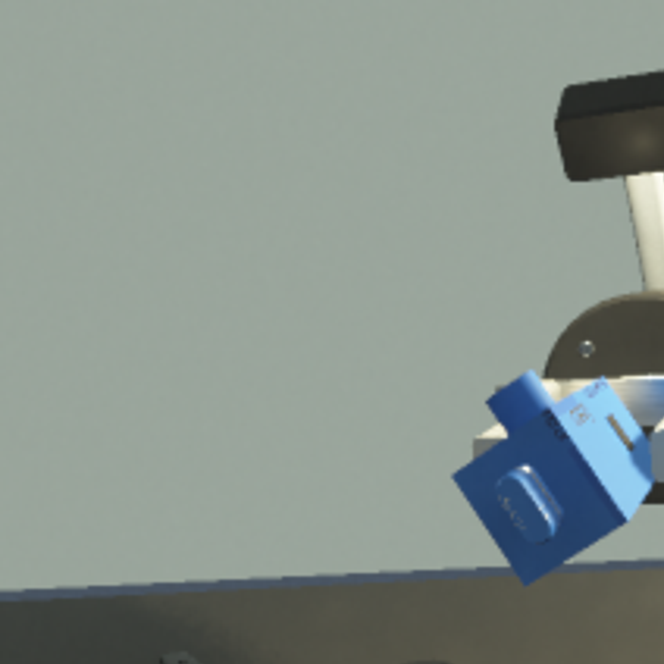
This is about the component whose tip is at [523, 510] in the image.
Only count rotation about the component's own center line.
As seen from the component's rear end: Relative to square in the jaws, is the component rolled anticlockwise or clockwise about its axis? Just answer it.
Clockwise
